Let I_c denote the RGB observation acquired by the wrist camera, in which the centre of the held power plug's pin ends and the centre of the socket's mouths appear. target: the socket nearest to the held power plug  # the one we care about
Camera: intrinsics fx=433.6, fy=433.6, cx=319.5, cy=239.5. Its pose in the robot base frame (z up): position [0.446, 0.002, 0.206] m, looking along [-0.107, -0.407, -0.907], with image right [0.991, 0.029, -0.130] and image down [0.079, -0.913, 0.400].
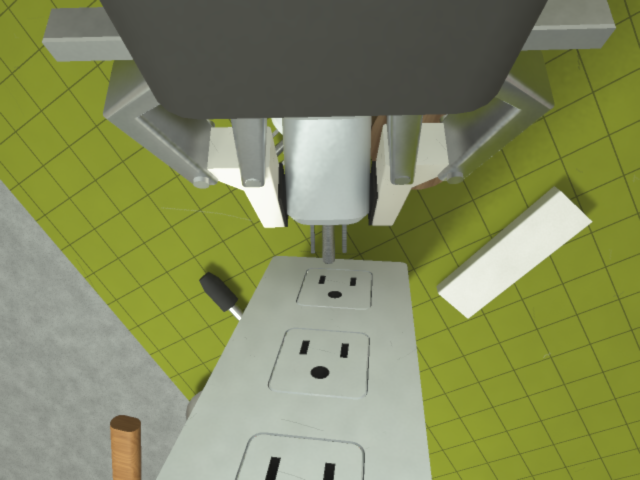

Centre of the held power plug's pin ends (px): (328, 255)
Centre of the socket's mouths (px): (336, 286)
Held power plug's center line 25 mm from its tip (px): (327, 195)
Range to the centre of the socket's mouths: 17.4 cm
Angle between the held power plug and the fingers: 47°
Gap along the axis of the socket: 11.3 mm
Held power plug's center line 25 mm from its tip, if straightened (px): (328, 195)
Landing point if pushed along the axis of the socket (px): (328, 280)

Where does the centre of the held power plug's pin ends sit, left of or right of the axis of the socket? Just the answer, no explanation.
Left

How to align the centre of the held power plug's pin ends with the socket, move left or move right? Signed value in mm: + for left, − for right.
-3.2

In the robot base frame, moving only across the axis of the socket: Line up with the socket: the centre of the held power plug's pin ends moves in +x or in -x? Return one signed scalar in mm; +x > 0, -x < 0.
3.7

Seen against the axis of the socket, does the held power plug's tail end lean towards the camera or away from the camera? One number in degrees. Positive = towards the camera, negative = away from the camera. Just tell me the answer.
-1

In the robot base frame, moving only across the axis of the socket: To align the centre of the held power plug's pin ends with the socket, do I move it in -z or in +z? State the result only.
+z

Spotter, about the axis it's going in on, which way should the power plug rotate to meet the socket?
Clockwise

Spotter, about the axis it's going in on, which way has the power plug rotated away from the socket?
Counterclockwise

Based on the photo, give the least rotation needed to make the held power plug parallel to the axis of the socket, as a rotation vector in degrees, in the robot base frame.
[1, 0, -1]

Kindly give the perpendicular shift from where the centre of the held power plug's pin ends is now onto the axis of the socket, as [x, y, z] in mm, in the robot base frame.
[3.7, 0.1, 5.0]

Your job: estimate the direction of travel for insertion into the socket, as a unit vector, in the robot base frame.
[0.04, -1.00, 0.00]

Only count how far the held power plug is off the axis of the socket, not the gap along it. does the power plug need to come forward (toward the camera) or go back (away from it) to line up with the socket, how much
forward, 5.4 mm
